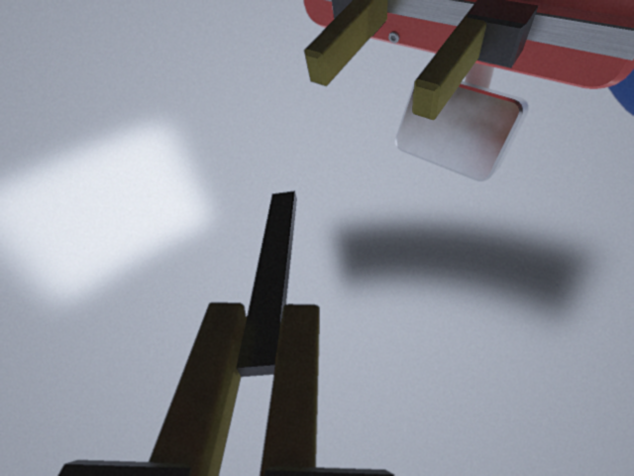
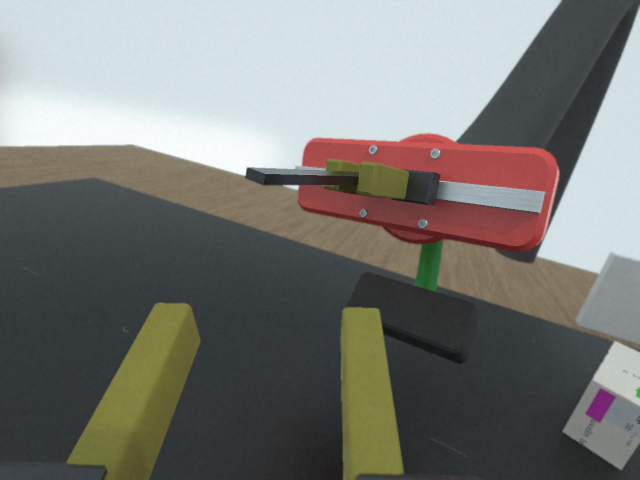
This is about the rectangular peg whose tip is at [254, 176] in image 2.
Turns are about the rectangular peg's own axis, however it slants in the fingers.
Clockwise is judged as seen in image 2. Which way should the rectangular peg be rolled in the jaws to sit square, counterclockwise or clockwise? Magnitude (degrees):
Counterclockwise, 9°
